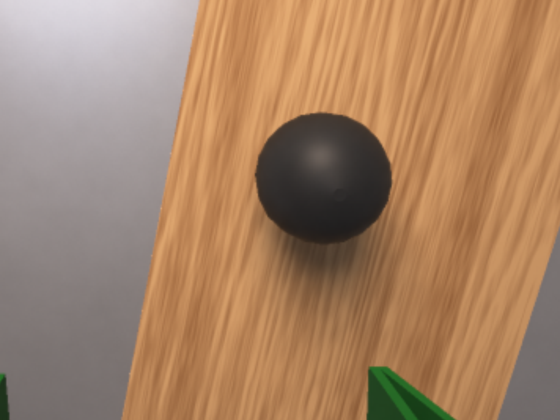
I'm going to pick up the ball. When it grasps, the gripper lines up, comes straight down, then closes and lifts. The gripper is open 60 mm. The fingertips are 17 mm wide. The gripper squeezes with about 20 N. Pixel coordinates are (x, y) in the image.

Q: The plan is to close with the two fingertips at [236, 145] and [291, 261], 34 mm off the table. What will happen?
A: It slips out as the fingers close.
